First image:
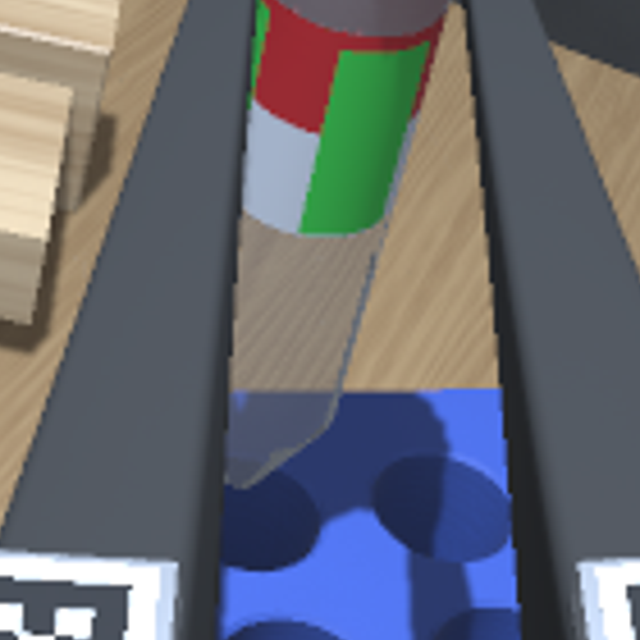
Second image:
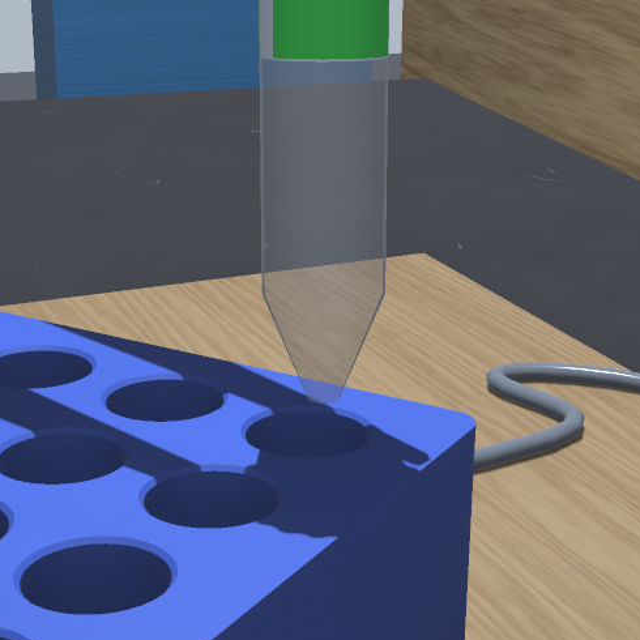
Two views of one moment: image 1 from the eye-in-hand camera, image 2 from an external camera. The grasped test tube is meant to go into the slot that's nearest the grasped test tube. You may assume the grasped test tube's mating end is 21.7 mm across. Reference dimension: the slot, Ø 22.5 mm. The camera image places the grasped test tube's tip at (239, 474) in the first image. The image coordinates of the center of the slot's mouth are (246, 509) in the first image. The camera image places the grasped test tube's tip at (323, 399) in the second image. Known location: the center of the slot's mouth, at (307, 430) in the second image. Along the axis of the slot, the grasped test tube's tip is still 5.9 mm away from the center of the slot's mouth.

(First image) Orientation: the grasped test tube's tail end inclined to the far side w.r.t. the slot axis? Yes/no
no

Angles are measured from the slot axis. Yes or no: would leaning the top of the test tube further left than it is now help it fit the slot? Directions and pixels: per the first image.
no

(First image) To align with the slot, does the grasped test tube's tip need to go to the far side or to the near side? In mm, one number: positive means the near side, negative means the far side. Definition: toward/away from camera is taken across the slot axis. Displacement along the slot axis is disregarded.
1.1

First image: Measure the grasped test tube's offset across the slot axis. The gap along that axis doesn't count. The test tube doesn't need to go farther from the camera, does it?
No, it doesn't.
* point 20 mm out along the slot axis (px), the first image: (276, 420)
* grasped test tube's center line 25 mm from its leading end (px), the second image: (323, 261)
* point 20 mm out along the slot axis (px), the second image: (308, 325)
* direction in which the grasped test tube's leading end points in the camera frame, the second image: [0.00, 0.96, 0.28]
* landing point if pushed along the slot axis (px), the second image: (323, 429)
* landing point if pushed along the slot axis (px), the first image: (231, 499)
